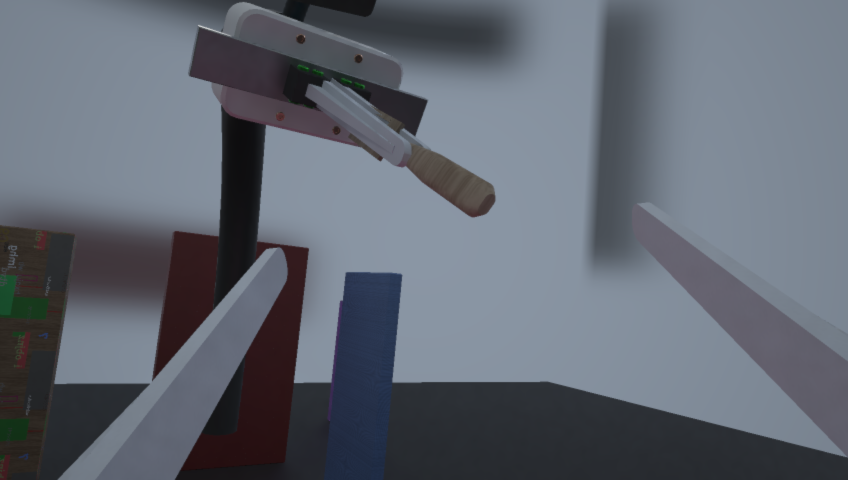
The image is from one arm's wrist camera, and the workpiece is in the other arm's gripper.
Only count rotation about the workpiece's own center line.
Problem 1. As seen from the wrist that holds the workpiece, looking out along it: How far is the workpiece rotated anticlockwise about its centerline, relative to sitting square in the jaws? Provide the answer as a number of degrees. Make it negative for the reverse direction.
+19
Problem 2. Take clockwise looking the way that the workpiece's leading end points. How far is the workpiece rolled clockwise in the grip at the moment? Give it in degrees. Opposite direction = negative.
-19
